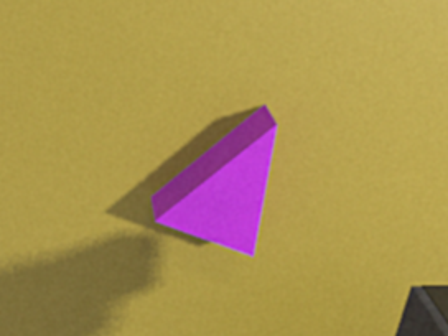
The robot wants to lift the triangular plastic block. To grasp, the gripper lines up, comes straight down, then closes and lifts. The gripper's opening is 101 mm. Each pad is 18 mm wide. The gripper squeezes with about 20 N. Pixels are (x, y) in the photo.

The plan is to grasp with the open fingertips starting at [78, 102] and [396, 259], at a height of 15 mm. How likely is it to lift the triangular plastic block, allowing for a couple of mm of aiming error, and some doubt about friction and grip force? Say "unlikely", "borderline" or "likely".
unlikely
